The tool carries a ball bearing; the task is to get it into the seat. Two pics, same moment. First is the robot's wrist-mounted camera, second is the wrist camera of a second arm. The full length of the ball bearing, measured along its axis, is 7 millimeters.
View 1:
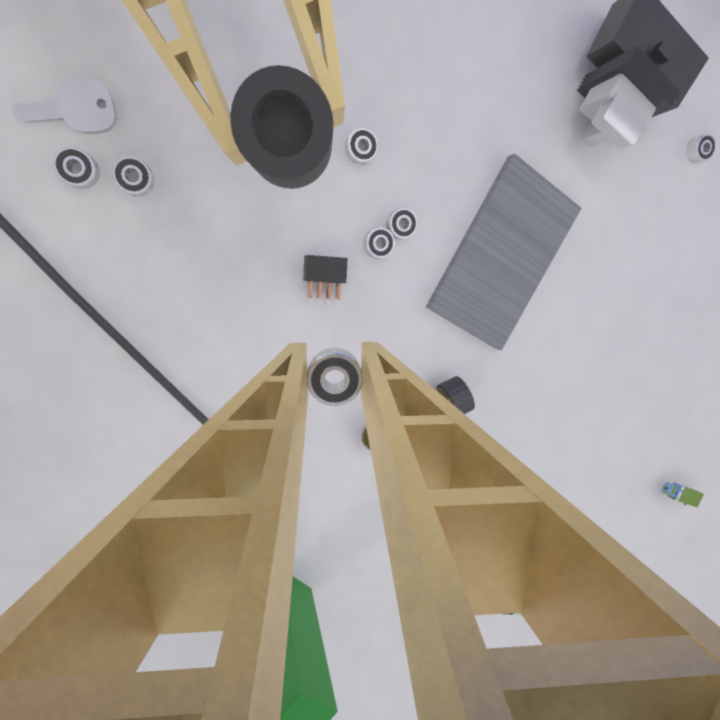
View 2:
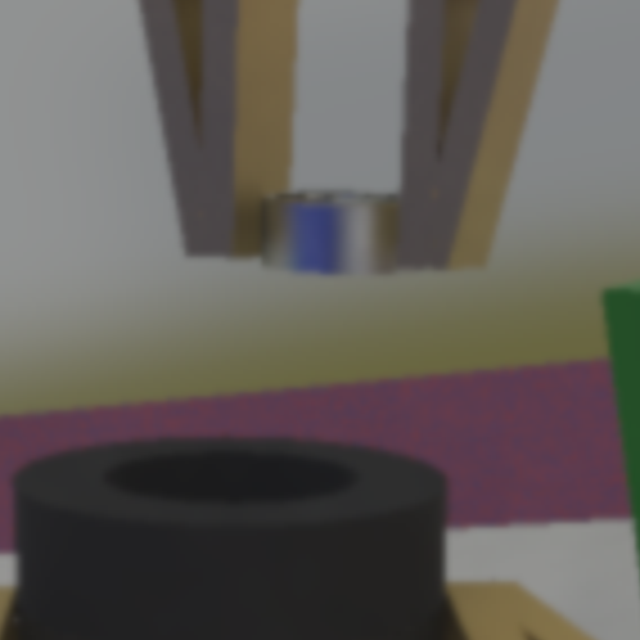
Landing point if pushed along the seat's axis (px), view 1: [333, 367]
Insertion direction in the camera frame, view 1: [-0.08, -0.27, 0.96]
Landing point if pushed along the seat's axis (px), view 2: [343, 333]
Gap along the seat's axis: 6.7 mm
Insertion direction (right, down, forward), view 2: [-0.02, 0.96, 0.28]
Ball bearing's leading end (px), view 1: [334, 373]
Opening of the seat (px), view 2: [232, 475]
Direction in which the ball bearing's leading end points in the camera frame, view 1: [-0.08, -0.27, 0.96]
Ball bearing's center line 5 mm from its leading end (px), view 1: [334, 378]
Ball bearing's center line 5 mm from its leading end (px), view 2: [344, 215]

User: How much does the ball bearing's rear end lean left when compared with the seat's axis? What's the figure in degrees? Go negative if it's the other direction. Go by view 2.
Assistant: 0
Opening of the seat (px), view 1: [282, 123]

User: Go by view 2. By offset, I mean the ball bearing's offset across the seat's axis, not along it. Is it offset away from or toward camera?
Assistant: Away

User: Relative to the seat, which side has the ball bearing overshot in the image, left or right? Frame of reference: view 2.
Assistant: Right

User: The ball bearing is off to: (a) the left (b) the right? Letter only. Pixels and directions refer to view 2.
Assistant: b
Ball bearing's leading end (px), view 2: [344, 266]

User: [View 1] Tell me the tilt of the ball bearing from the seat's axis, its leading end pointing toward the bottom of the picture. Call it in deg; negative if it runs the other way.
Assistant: 0
